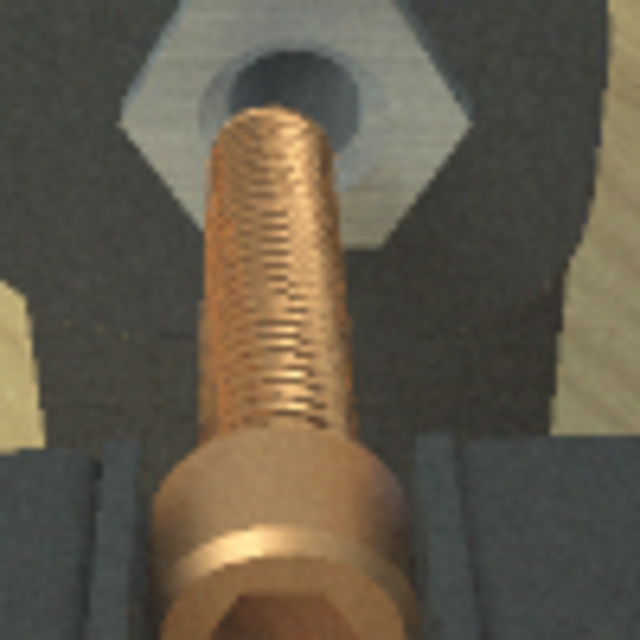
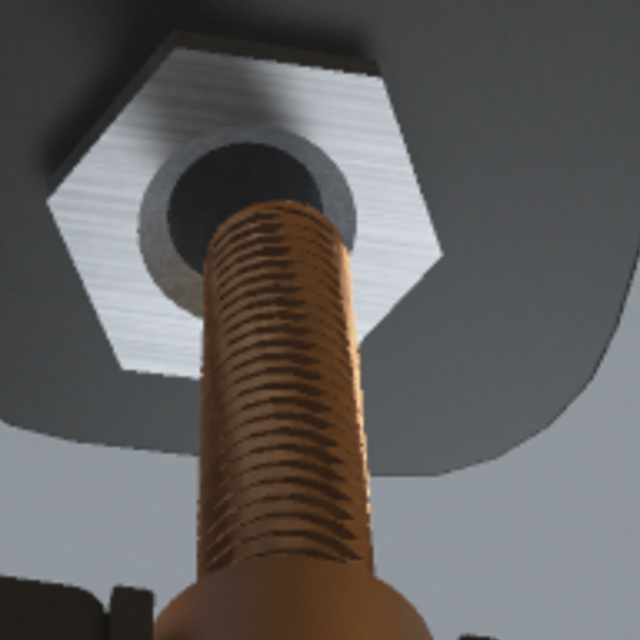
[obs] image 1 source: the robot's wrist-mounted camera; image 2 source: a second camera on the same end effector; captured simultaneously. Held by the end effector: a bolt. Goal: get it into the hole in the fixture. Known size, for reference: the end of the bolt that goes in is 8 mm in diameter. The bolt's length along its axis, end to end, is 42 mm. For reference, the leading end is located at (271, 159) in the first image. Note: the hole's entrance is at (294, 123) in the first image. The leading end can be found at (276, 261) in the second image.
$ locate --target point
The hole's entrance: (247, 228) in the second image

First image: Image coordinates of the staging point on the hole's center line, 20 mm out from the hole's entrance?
(281, 325)
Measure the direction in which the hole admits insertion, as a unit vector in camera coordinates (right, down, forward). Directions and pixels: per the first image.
[0.05, -0.66, 0.75]
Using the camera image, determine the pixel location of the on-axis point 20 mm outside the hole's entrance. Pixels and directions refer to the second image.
(278, 404)
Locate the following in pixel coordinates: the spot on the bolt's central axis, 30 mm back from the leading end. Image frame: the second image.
(286, 606)
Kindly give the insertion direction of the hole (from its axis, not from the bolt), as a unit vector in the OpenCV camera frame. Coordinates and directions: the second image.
[-0.08, -0.55, 0.83]
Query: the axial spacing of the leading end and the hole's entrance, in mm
3.9 mm
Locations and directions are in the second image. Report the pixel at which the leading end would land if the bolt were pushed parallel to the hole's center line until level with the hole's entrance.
(270, 231)
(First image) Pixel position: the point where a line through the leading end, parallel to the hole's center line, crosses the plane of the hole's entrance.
(273, 124)
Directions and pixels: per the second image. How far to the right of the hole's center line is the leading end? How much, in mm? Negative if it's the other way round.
1.3
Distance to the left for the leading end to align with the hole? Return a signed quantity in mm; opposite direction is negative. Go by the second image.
1.3
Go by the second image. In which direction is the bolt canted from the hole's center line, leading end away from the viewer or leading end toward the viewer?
toward
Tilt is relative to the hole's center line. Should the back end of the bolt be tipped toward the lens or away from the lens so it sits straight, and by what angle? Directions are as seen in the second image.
Toward the lens, 3°
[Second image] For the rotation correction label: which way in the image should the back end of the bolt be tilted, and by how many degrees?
Right, 5°
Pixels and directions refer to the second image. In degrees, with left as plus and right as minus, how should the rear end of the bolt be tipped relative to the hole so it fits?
-5°
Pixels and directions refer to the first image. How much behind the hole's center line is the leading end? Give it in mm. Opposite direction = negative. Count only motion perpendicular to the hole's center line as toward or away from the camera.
0.2
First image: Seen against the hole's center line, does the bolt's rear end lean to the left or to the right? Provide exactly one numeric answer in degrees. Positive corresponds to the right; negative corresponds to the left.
3
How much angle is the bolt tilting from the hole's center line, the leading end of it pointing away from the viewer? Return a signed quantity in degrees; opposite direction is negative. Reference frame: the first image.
5
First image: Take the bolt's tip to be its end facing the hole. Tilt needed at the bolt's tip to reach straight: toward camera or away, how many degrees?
Toward, 5°
